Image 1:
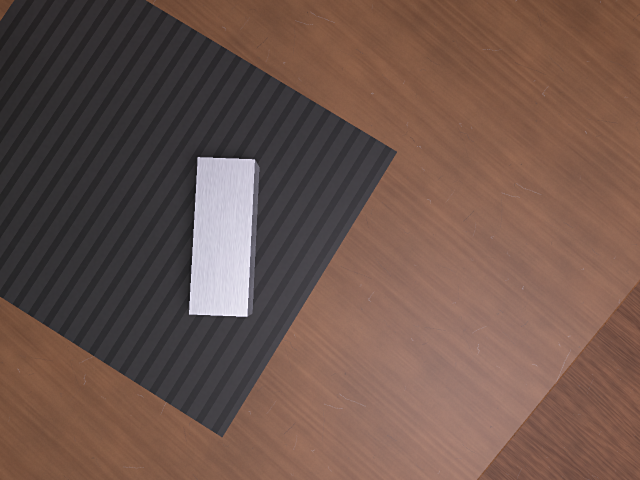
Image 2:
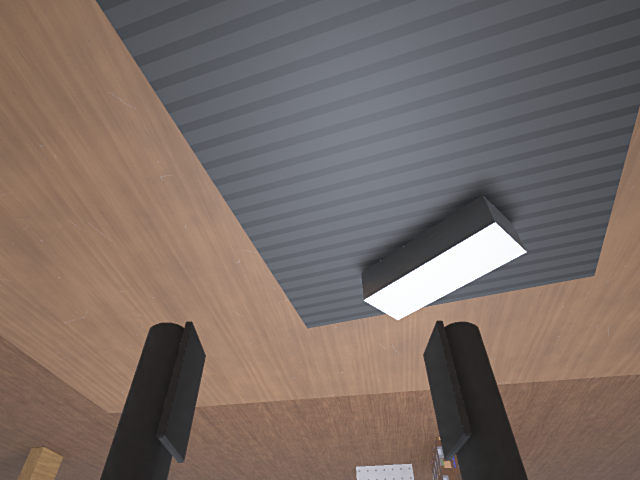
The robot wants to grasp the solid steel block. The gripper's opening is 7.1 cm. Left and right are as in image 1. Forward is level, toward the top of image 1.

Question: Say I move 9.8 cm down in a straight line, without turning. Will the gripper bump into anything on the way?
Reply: No.
